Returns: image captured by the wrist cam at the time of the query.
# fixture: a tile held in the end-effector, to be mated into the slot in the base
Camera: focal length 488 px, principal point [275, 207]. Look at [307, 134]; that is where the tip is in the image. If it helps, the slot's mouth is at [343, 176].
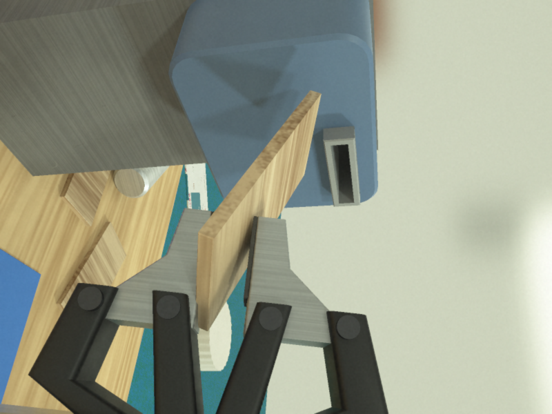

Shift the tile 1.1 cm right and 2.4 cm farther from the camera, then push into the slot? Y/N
No. Tilt the tile's tail end 16.1° right and 16.5° farther from the camera, pivoting on its tip. Roll it 15.3° counterclockwise, as seen from its tail end. Then make that move, and slide it straight in.
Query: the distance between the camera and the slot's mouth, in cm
16.3 cm
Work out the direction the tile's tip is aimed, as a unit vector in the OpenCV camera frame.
[0.36, -0.57, 0.74]
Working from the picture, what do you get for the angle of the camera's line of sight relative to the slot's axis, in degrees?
49.6
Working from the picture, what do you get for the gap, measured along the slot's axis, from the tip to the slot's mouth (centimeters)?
0.5
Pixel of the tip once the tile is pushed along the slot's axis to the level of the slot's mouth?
[307, 123]
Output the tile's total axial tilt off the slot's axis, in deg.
22.9
